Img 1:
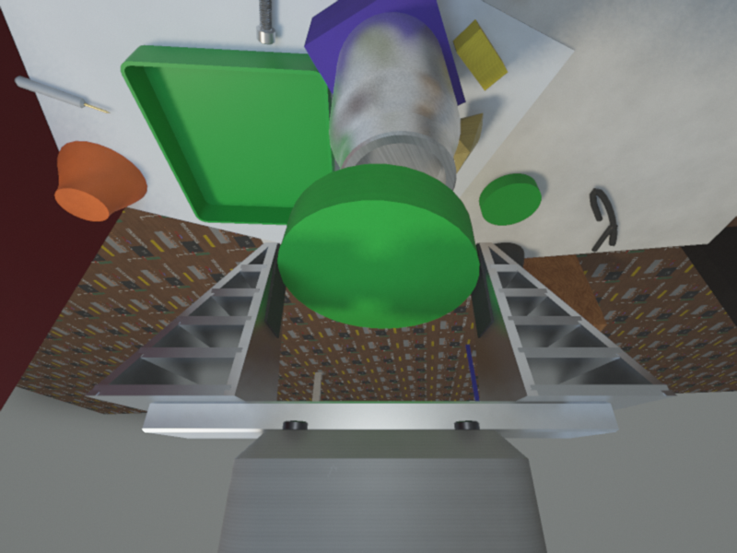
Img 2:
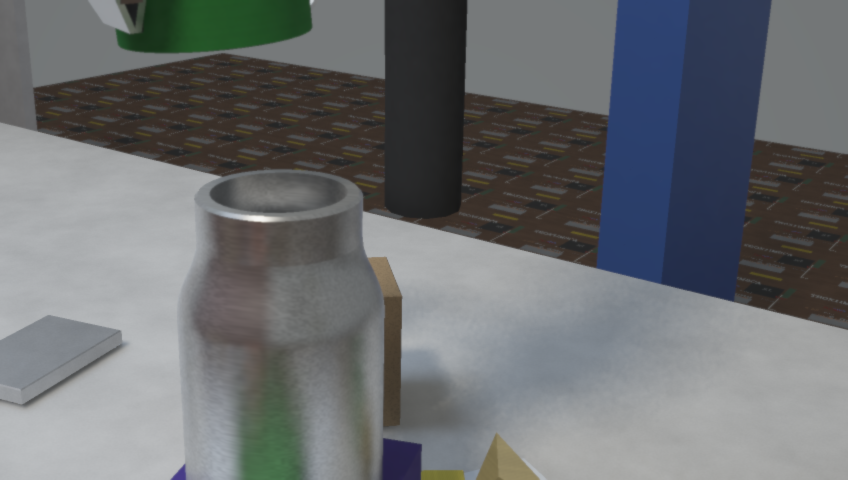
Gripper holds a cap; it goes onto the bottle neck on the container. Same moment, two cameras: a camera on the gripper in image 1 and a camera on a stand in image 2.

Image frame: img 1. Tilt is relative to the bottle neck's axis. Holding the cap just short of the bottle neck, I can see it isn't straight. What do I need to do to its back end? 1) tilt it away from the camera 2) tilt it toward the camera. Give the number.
1
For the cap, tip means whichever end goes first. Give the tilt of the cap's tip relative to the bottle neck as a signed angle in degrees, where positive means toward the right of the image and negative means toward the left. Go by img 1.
+3°
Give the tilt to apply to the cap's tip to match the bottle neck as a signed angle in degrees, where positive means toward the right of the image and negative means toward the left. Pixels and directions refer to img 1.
-3°
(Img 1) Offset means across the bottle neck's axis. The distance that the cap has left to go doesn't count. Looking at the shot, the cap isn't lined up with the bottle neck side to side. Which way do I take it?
Right
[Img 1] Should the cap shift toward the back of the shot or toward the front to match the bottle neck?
Toward the back
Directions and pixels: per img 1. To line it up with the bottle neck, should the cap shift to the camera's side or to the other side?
the other side
